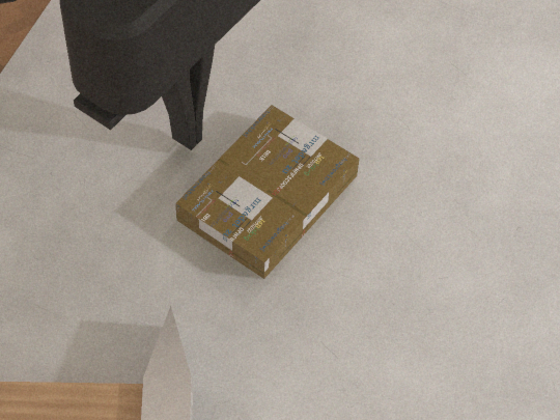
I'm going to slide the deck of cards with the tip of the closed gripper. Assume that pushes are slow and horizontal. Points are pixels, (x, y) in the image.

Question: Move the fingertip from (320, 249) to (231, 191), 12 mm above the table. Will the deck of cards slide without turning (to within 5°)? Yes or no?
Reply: No
